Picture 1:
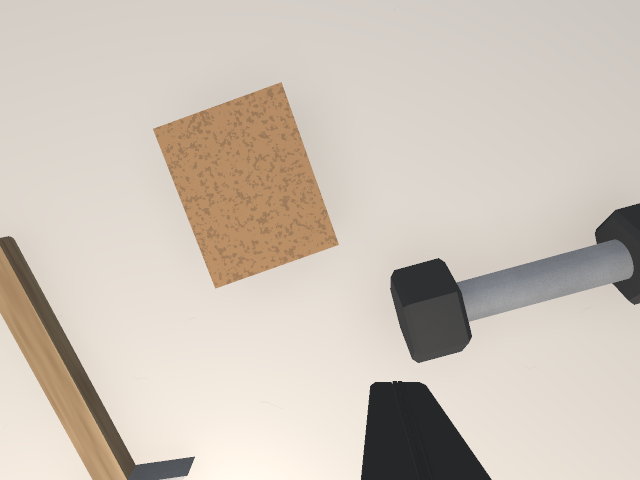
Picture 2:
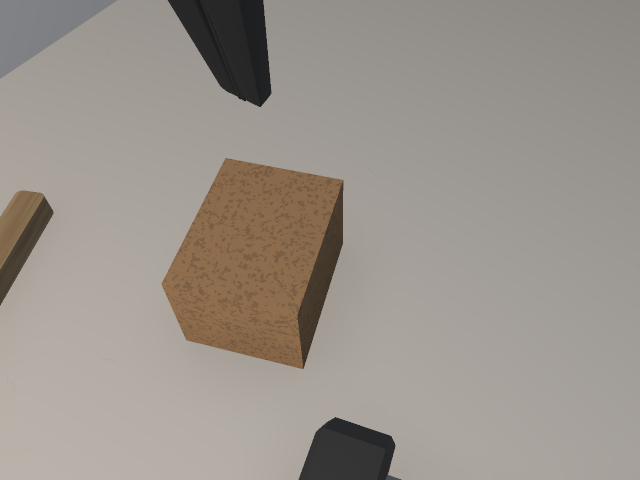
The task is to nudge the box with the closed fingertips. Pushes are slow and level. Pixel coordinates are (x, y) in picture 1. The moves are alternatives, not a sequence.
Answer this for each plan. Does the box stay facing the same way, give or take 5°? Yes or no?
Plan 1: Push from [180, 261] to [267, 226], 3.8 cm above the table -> No
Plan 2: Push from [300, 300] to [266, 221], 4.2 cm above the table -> Yes
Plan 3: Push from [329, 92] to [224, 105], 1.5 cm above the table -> No
